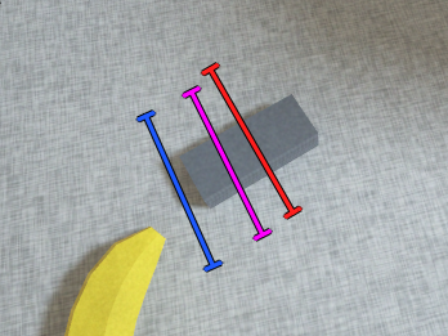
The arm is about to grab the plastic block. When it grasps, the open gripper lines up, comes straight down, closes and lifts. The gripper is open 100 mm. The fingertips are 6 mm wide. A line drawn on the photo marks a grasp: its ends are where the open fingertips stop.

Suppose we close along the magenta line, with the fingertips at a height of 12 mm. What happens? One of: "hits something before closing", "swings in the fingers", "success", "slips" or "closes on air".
success
